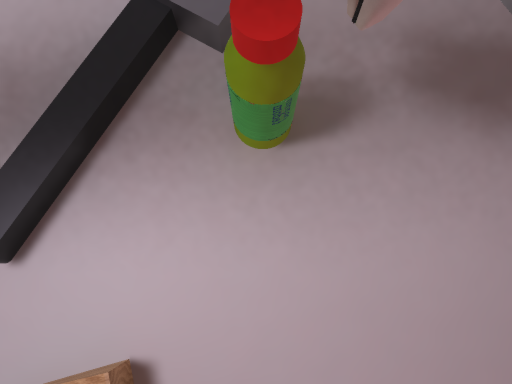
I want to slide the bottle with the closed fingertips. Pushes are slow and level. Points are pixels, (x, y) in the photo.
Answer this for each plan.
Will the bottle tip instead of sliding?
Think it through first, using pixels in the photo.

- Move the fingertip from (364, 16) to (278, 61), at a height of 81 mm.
Center of mass: (263, 85)
The push is 81 mm up, and the edge of the base is 19 mm past the center of mass.
Tipping takes table friction over about 0.2, and most tables have more.
Answer: Yes.
